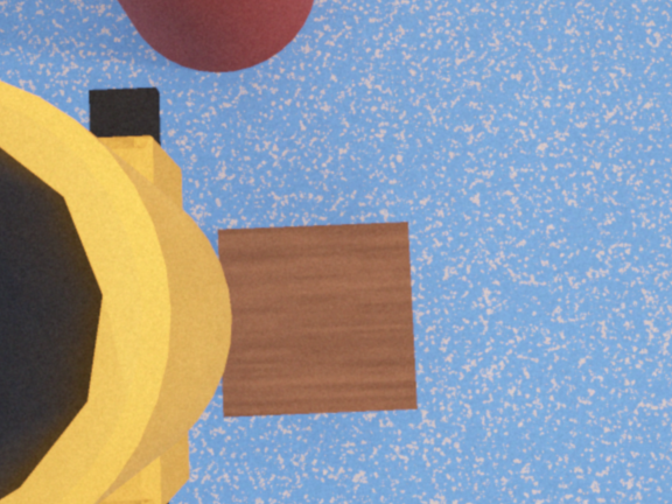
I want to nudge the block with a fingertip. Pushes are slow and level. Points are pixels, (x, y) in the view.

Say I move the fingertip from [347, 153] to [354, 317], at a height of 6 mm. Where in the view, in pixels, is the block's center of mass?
[318, 319]

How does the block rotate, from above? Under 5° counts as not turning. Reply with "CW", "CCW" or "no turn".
CW
